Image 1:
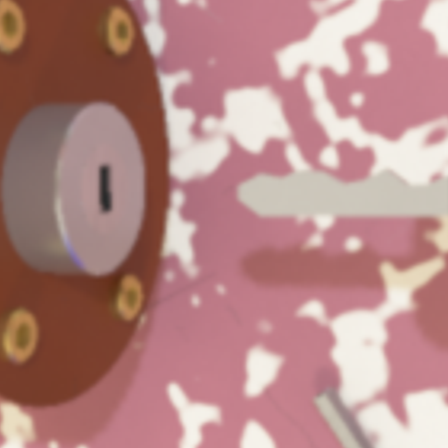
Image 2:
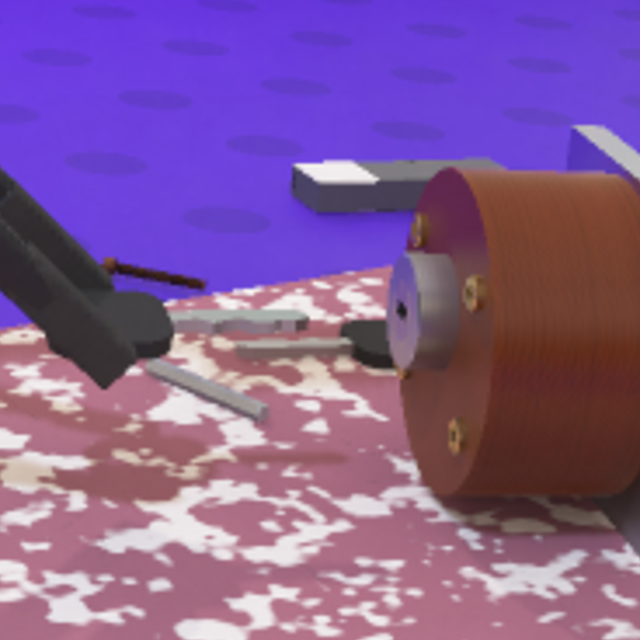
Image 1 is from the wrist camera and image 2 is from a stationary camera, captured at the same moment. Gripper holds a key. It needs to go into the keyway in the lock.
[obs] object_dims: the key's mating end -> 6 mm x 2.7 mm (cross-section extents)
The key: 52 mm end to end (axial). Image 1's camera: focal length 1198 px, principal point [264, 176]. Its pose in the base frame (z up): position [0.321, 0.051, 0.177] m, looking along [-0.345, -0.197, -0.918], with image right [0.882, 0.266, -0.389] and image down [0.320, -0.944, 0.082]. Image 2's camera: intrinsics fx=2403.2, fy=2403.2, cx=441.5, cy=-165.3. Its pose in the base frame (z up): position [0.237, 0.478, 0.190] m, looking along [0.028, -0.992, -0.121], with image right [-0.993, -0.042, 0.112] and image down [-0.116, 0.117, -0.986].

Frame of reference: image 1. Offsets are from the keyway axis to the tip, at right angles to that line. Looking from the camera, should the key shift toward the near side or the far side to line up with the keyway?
Near side
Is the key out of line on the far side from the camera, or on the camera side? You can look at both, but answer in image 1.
On the far side from the camera, 2.7 mm.
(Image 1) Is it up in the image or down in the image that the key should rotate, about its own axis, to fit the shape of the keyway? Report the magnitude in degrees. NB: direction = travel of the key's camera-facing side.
Unclear from this view: probably between 15.0° up and 14.0° down. I'd look again from closer, or from another side.
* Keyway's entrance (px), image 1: [104, 188]
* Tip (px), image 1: [242, 192]
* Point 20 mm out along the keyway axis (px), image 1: [240, 190]
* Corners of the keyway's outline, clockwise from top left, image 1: [98, 165], [109, 164], [111, 211], [100, 213]
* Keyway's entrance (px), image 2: [402, 310]
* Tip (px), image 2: [307, 321]
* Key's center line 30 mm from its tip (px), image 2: [157, 324]
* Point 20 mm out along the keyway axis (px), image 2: [305, 309]
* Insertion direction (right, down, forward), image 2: [0.96, 0.07, 0.29]
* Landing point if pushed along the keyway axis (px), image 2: [399, 322]
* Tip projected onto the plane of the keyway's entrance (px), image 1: [115, 190]
